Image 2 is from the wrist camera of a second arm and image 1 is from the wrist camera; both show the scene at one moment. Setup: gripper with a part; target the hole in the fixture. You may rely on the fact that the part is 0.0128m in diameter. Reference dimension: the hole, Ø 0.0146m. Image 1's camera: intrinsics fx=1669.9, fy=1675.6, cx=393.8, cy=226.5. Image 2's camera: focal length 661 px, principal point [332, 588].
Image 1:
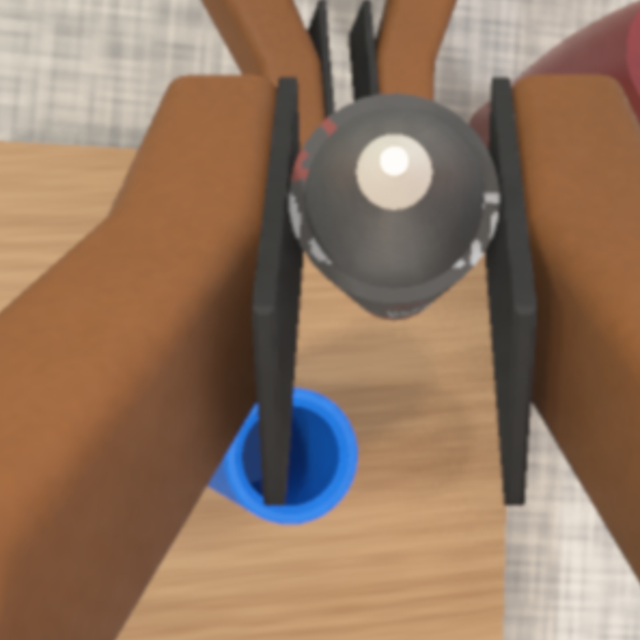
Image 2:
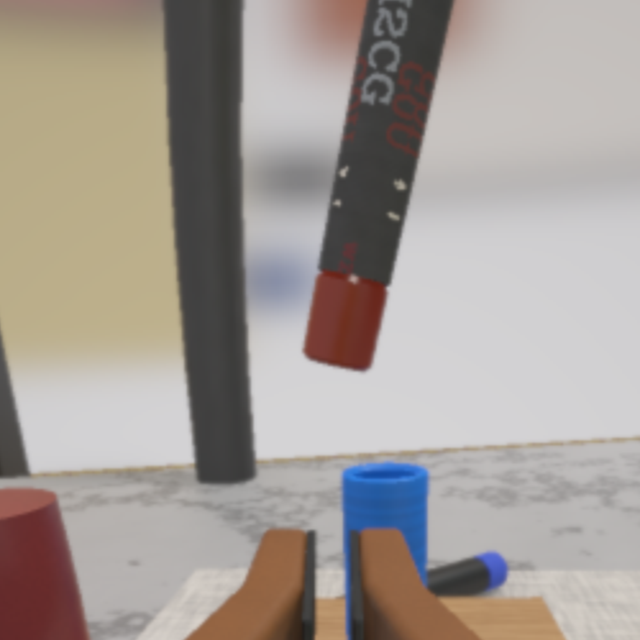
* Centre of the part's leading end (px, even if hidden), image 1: [394, 273]
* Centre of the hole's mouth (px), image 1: [292, 456]
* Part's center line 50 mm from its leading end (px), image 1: [394, 255]
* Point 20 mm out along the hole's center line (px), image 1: [319, 465]
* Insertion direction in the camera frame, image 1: [-0.24, 0.07, 0.97]
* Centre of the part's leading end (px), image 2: [336, 365]
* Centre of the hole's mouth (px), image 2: [384, 470]
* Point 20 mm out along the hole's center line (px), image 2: [384, 379]
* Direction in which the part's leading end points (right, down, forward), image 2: [-0.21, 0.91, 0.37]
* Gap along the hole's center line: 24.6 mm
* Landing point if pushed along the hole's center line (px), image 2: [340, 500]
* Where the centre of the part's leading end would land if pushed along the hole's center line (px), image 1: [353, 280]
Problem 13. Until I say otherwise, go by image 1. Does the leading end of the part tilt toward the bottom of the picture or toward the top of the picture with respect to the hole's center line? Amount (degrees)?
0°
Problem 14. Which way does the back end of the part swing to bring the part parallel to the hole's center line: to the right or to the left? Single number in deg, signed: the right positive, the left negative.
14
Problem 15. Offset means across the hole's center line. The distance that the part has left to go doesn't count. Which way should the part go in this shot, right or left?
It should go left.
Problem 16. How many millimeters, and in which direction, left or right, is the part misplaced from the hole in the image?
9.2 mm, right
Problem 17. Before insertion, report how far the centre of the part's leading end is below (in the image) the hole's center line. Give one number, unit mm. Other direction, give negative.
-25.7
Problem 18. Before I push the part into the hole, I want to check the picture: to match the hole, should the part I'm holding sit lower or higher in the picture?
lower
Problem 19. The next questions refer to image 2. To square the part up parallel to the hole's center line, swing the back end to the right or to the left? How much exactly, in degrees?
Left, 14°
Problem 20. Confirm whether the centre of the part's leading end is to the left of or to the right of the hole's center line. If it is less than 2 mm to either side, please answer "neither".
Left
